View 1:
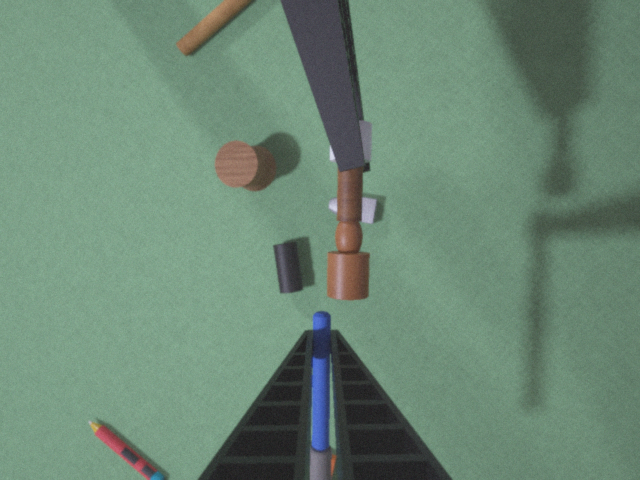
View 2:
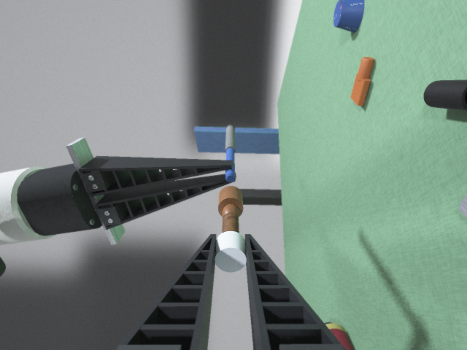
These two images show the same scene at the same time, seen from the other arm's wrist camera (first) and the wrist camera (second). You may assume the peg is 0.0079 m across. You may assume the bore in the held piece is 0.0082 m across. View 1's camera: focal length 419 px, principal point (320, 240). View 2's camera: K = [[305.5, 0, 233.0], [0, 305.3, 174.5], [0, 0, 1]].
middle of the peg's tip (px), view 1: (322, 312)
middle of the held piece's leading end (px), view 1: (347, 296)
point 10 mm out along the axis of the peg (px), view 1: (322, 290)
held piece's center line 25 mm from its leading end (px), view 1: (348, 239)
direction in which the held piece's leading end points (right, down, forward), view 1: [-0.02, 1.00, 0.07]
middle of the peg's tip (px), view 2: (230, 178)
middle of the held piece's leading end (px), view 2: (230, 196)
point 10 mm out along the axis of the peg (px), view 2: (230, 184)
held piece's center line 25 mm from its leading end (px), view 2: (230, 213)
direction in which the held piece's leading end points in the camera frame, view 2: [-0.01, -0.43, 0.90]
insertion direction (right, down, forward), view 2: [-0.01, -0.42, 0.91]
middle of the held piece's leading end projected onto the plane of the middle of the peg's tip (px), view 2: (230, 191)
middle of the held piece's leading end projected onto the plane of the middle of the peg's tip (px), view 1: (347, 313)

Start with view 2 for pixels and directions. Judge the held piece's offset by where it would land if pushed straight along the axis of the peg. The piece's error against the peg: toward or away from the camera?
Away

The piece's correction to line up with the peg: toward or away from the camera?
Toward
